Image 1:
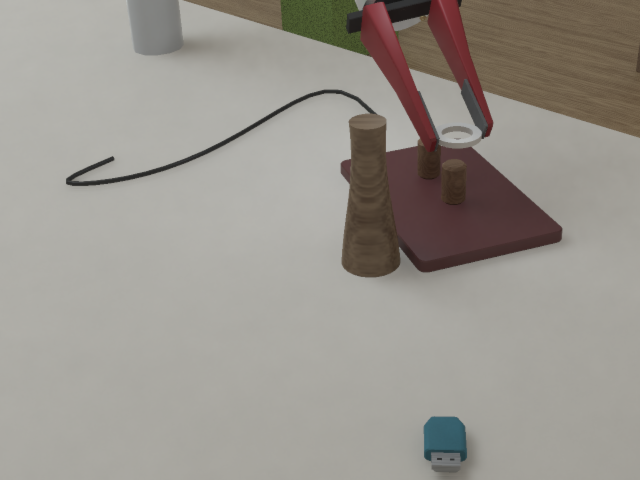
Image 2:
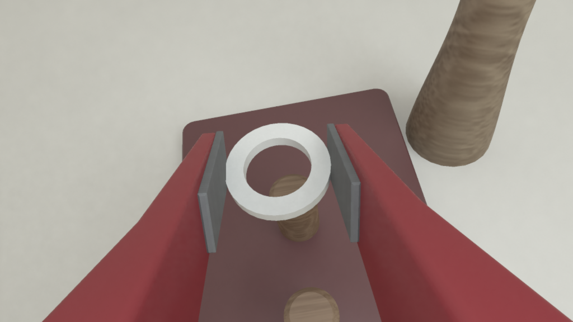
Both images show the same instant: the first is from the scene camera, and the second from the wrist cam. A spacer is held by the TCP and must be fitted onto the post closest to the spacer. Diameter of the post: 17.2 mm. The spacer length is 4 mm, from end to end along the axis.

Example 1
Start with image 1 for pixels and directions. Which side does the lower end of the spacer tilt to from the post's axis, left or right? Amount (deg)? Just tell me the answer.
0 degrees

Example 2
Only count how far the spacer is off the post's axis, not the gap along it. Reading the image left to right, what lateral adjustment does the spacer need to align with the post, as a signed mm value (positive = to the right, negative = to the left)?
-1.4 mm

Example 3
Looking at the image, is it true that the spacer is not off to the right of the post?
No

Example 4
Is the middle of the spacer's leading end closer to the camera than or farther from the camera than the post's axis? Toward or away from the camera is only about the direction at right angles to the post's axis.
farther

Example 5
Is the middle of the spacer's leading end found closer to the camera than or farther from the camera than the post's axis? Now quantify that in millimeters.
farther, 2.7 mm
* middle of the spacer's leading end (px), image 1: (457,138)
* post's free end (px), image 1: (454,163)
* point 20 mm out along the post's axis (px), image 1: (455,136)
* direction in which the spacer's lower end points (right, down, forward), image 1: [0.05, 0.85, 0.52]
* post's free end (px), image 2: (291,191)
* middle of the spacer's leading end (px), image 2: (279,172)
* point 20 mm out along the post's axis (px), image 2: (284,163)
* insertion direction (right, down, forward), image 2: [0.12, 0.52, 0.85]
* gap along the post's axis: 17.9 mm
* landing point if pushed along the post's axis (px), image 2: (285,197)
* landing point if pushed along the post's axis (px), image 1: (456,161)
